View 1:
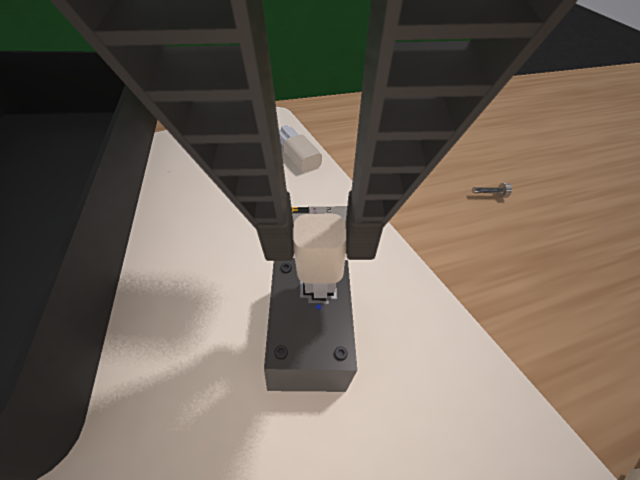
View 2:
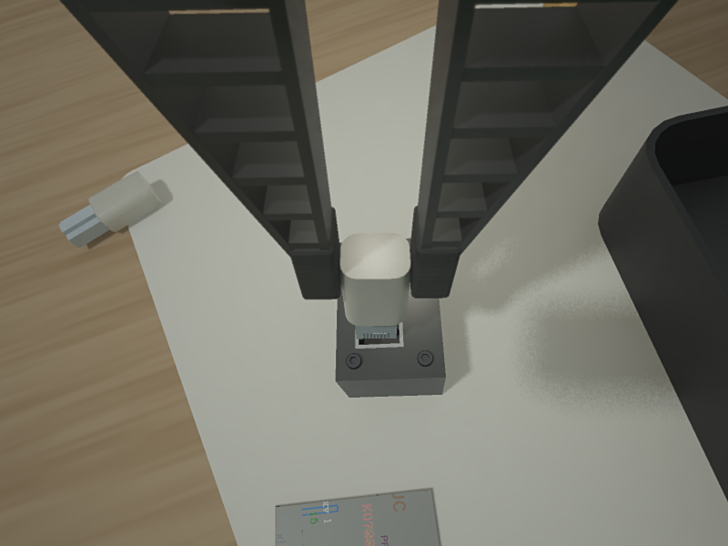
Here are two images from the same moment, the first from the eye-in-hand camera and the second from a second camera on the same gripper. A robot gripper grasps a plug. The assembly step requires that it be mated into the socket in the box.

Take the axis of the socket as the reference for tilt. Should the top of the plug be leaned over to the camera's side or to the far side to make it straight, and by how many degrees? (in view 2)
To the camera's side, 5 degrees.
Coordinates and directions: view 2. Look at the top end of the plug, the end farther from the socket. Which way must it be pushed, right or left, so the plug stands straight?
Left
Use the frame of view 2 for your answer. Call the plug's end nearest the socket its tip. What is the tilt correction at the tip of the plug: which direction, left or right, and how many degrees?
Right, 7°
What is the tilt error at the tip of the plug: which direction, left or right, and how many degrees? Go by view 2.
Left, 7°
